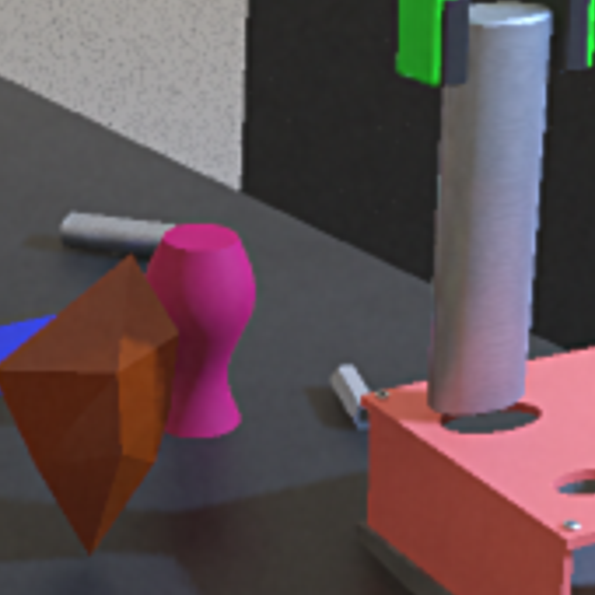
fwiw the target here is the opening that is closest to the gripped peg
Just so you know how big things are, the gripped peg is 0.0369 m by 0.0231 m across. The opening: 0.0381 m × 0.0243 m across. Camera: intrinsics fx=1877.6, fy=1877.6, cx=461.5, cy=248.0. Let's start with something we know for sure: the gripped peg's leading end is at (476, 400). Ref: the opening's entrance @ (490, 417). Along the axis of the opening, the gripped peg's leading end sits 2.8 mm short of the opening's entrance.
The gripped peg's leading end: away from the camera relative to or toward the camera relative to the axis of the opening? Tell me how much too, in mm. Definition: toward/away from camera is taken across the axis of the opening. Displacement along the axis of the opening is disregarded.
Unclear from this view: probably between 1.0 mm toward and 12.0 mm away. I'd look again from closer, or from another side.

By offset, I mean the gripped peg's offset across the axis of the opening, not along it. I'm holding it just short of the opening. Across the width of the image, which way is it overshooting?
To the left.

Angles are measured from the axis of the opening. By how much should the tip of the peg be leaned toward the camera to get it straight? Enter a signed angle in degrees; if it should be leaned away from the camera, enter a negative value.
3°
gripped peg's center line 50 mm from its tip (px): (484, 262)
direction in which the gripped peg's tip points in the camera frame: [-0.05, 0.93, 0.36]
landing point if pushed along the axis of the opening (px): (475, 407)
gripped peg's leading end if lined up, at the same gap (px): (491, 409)
